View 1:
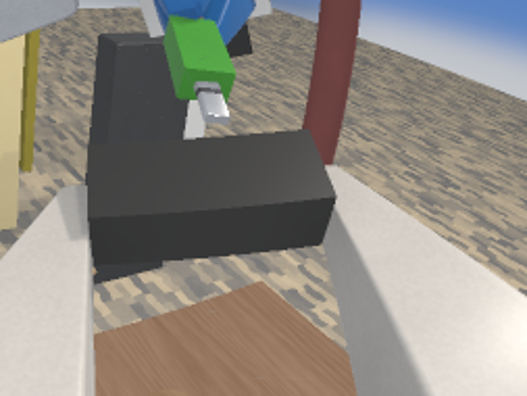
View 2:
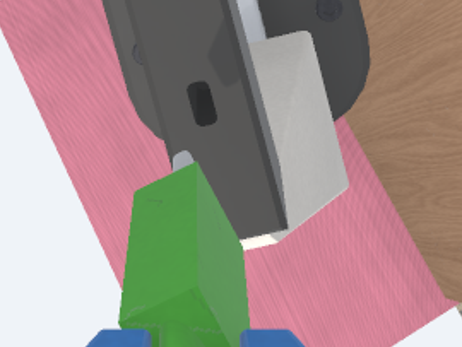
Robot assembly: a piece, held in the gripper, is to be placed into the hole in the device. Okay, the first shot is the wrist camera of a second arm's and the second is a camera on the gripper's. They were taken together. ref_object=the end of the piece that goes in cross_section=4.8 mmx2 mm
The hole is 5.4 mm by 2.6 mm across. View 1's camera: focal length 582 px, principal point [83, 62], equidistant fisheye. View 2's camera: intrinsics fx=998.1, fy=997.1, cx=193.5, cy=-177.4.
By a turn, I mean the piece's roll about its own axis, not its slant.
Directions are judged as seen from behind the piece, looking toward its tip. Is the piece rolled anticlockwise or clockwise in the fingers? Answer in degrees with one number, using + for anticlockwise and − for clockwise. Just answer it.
27.1
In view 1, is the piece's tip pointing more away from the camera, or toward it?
toward
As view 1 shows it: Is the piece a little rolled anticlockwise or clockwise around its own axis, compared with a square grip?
clockwise
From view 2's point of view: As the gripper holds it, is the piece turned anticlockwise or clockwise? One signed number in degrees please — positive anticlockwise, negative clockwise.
27.1
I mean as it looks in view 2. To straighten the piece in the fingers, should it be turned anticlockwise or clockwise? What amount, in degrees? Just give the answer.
clockwise, 27.1°
